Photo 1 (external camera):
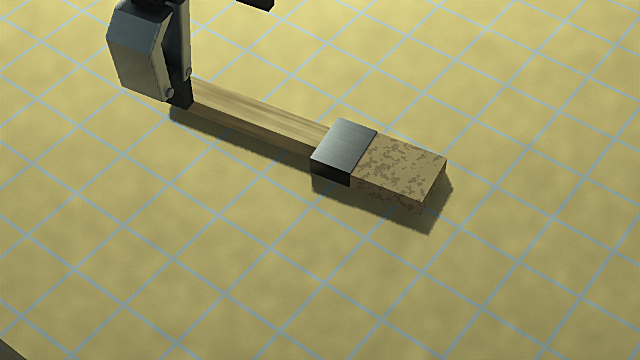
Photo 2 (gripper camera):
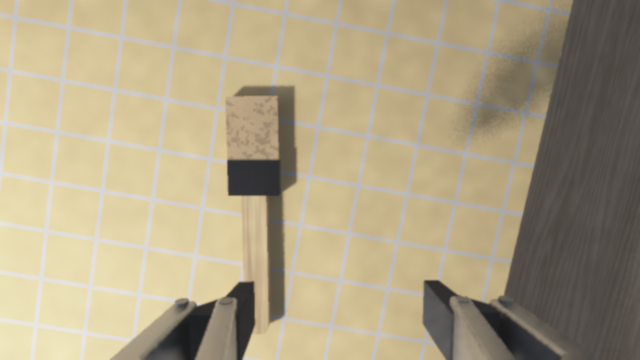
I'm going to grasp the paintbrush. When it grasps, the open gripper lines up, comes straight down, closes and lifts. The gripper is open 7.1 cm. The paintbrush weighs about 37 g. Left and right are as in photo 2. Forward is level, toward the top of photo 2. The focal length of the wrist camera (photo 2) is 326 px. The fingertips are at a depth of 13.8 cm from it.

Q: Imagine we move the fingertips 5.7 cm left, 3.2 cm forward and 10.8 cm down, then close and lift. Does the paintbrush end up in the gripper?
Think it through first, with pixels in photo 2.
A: Open fingertips: (203, 194) and (299, 194)
Their height above the table: 0.8 cm
Way in: clear.
The fingers overlap it by 0.5 cm from their tips.
Width at the pads: 3.6 cm
Once gripped, the pads press on it head-on.
Weight: about 37 g
Center of mass: (255, 199), 0.5 cm horizontally from the middle of where it's gripped
The pads can hold that.
Answer: Yes.
